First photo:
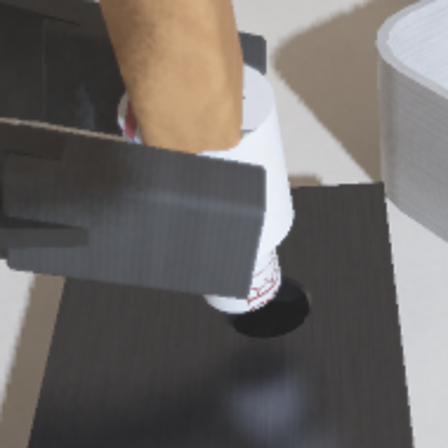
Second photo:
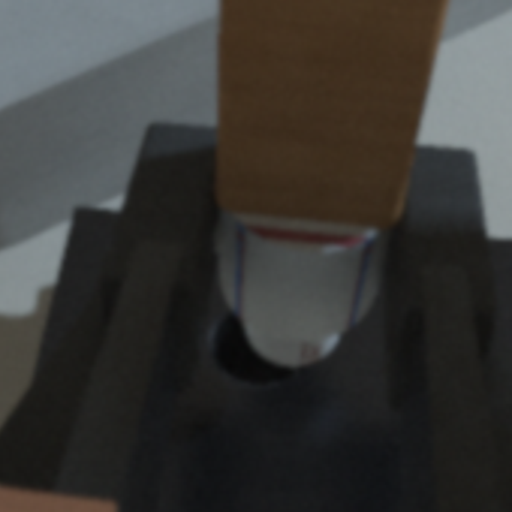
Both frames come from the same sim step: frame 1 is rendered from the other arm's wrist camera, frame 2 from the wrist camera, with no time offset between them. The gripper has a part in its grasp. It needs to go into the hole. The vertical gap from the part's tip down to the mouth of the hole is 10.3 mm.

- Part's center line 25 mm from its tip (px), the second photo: (304,227)
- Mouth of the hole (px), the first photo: (267,305)
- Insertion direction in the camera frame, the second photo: [-0.01, 0.63, 0.78]
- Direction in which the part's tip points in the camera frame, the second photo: [-0.05, 0.61, 0.79]
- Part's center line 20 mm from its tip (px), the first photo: (217,190)
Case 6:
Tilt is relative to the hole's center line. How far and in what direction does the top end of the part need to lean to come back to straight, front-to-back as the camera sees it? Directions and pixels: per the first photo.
3° away from the camera
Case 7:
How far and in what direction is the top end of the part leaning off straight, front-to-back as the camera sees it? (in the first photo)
3° toward the camera
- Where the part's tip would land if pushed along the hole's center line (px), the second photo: (291,361)
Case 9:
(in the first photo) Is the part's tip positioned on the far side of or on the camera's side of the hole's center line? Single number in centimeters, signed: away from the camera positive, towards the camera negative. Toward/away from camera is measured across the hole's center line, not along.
-0.47
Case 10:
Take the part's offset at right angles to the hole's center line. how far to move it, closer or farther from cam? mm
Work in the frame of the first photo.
farther, 4.7 mm
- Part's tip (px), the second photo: (292,326)
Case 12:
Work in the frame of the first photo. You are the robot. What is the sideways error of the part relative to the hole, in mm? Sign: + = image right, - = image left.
-3.8 mm
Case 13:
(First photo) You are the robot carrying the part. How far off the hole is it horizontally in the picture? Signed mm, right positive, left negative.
-3.8 mm
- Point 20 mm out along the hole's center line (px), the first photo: (251,217)
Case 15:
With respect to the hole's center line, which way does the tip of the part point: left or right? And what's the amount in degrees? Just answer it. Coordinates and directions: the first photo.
2° right
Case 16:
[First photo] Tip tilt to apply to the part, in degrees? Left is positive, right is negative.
+2°
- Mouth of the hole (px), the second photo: (260,341)
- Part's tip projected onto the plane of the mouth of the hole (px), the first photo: (249,327)
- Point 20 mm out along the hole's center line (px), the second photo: (258,268)
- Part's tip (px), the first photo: (240,284)
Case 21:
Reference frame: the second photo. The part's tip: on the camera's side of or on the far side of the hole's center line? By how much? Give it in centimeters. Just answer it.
0.35 cm to the camera's side
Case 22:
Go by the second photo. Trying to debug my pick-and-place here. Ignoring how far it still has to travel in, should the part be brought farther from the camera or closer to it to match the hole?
Farther
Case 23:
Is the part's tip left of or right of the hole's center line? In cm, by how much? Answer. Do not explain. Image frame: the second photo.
0.49 cm right
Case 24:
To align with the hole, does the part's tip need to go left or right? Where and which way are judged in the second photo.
Left
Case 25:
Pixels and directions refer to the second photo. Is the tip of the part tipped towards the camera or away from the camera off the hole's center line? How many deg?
1° away
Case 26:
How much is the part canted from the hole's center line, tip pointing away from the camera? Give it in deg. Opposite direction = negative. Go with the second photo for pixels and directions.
1
